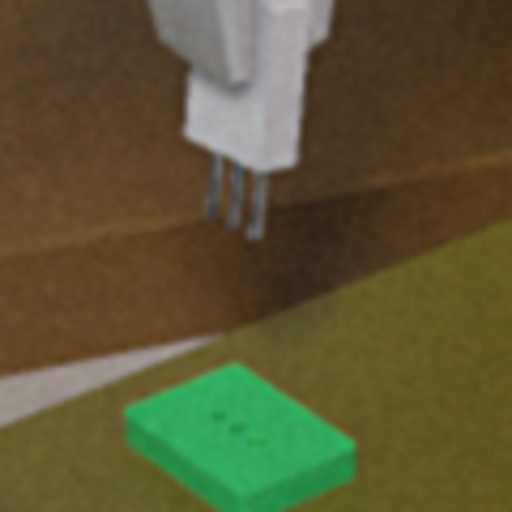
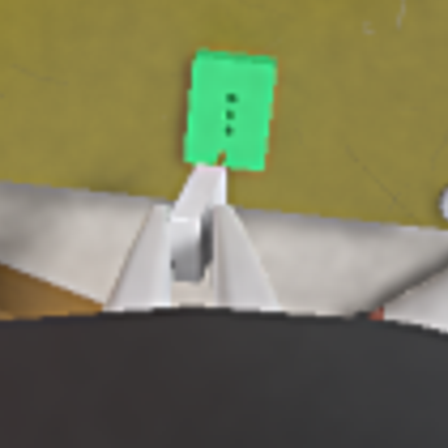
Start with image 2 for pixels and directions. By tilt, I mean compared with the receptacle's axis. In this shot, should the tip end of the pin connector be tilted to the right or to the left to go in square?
It should be tilted to the left.
